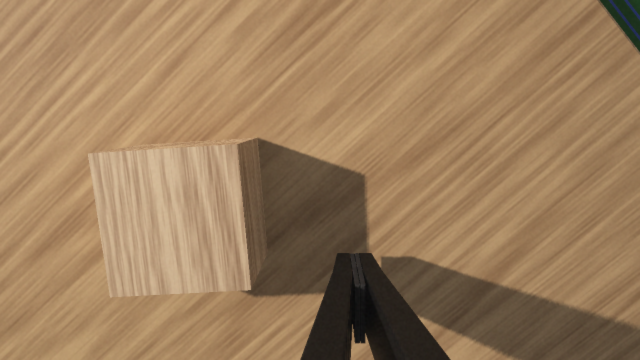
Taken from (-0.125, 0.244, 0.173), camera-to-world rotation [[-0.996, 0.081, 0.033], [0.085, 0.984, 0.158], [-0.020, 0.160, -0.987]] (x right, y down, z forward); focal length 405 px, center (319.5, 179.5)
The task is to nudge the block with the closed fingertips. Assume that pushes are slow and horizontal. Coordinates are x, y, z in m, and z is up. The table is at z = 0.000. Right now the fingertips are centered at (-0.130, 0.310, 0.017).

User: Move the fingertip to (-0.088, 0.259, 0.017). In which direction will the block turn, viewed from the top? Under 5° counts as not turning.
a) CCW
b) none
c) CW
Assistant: a

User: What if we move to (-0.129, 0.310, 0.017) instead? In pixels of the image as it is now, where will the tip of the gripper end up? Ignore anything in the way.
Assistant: (352, 277)

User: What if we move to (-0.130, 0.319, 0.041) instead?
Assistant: (360, 329)

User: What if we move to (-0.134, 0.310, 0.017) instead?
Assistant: (363, 276)

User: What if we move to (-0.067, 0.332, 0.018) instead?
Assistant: (209, 340)
